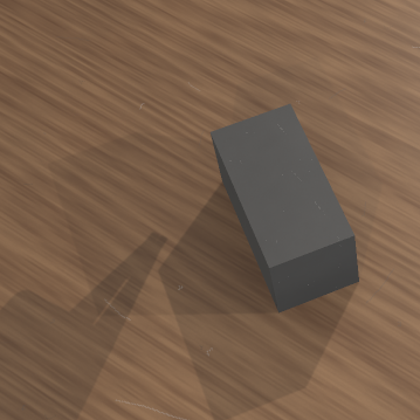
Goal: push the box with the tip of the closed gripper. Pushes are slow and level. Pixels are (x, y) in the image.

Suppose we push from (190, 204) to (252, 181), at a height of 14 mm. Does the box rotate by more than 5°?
Yes.

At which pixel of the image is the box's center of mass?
(284, 206)

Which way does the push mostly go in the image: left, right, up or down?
right
